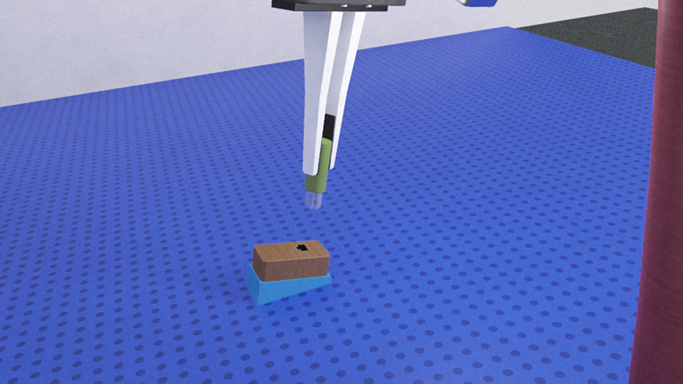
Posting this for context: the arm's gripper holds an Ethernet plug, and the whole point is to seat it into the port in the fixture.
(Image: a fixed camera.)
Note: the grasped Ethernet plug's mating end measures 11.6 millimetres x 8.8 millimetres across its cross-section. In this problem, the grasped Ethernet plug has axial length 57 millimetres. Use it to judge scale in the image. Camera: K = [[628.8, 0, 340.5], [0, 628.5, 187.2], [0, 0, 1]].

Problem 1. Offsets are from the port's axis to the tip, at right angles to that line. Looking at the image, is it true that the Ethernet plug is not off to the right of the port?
No

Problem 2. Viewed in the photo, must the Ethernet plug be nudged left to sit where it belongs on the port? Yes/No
Yes

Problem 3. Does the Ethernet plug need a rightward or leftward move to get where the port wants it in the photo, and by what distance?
Leftward, 4.3 mm

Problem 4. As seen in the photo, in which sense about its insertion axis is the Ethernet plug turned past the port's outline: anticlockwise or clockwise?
anticlockwise

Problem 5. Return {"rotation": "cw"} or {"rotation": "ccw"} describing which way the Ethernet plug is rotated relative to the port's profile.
{"rotation": "ccw"}

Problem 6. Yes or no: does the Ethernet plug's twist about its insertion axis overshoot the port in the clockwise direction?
No

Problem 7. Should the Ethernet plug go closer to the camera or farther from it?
Farther

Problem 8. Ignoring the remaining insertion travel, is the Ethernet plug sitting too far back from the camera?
No.

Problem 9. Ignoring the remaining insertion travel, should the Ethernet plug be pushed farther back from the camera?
Yes.
